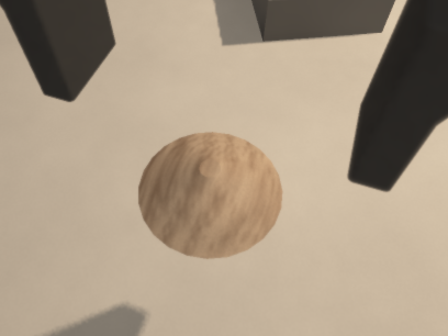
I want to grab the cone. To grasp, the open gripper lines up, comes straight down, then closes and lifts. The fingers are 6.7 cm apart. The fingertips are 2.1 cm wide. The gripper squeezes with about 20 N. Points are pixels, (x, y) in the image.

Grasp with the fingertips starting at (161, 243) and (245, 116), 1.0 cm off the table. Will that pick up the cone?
No.
